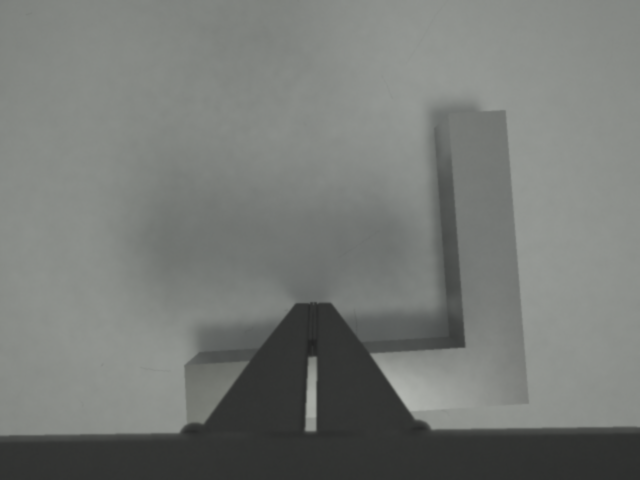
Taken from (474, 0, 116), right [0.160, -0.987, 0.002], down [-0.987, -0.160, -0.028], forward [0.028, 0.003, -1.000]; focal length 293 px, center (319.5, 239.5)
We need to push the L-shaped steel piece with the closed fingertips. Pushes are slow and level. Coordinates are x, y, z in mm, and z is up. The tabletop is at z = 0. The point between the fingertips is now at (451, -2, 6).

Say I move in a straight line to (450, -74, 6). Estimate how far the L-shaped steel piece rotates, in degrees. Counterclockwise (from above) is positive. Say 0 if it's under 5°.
0

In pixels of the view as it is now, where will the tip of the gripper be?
(502, 342)

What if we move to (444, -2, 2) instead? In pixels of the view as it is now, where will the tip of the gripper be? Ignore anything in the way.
(310, 324)
